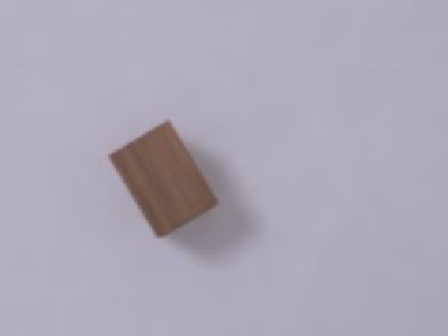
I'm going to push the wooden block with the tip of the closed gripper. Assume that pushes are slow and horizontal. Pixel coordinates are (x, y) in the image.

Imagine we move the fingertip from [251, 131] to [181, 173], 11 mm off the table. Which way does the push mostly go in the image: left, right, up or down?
left

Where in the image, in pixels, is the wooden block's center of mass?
[166, 182]

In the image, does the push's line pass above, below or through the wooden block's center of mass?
Through it

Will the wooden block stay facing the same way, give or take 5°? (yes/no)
yes
